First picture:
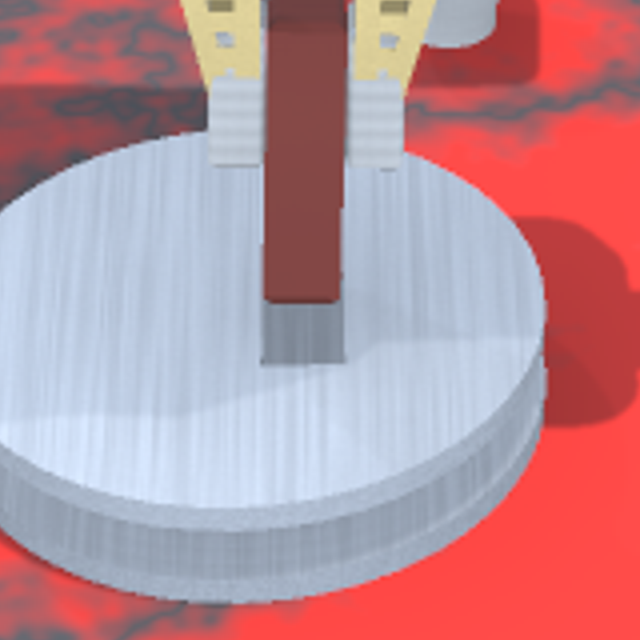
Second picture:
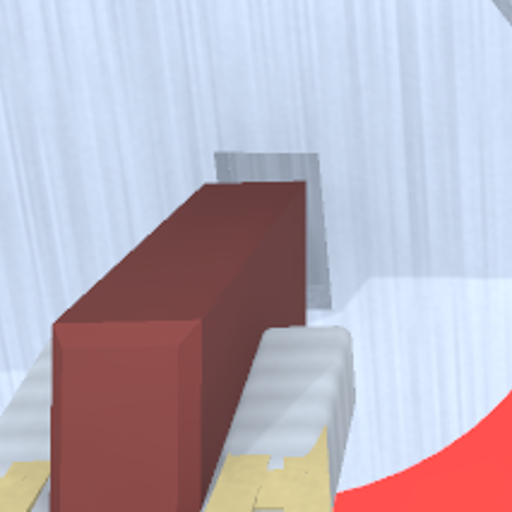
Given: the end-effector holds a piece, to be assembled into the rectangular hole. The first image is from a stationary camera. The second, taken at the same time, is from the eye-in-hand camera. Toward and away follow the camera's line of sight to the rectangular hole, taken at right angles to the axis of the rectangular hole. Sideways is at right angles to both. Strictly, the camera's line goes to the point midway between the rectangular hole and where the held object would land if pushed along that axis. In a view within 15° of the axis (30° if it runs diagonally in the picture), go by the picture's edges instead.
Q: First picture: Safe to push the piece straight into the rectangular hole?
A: No. Tilt the piece's tail end 4 degrees left and 20 degrees closer to the camera, pivoting on its tip. Then push it straight in.
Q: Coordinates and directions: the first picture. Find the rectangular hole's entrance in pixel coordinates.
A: (303, 318)
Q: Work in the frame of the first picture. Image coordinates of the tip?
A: (301, 284)
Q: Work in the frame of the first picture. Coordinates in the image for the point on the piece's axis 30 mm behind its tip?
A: (307, 43)
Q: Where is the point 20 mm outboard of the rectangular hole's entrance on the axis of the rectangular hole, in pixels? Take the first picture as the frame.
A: (296, 186)
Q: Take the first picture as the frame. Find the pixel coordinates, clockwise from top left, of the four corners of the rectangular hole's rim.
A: (262, 273), (343, 271), (345, 363), (260, 366)
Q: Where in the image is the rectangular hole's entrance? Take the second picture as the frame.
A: (274, 232)
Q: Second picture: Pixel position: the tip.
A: (258, 273)
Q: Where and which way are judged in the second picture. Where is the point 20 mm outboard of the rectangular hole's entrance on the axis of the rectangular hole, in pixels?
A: (204, 395)
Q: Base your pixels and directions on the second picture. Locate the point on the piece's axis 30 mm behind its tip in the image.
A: (144, 436)
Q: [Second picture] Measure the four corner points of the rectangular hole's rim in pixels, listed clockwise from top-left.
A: (213, 152), (318, 152), (332, 309), (232, 308)
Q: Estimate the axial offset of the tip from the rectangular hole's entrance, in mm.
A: 5.4 mm
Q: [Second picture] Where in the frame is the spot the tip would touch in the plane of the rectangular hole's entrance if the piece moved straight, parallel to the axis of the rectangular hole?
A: (274, 235)
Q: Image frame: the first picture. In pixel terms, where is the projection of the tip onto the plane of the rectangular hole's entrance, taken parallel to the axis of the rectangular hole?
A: (302, 319)
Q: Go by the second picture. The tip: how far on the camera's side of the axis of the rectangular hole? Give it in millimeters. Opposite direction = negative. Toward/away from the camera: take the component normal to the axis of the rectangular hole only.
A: -0.3
